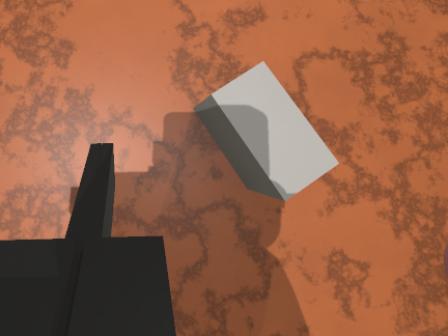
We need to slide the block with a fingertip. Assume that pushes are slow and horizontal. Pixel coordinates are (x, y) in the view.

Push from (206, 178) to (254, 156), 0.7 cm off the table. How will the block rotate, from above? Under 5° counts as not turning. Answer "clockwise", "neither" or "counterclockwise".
counterclockwise
